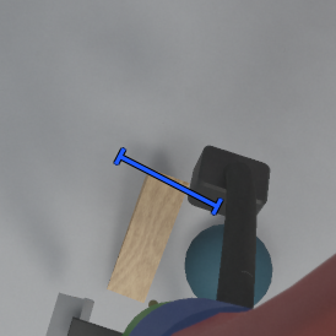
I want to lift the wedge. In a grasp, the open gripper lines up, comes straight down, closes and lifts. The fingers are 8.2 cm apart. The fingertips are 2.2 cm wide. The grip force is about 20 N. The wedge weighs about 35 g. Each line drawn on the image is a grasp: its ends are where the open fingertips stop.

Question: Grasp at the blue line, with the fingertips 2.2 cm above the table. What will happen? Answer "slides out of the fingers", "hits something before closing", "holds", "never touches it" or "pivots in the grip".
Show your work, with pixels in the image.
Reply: Open fingertips: (119, 156) and (217, 206)
Way in: clear.
The fingers overlap it by 1.6 cm from their tips.
Width at the pads: 3.0 cm
Once gripped, the pads press on it head-on.
Weight: about 35 g
Center of mass: (151, 221), 2.9 cm horizontally from the middle of where it's gripped
The pads can hold that.
Answer: holds
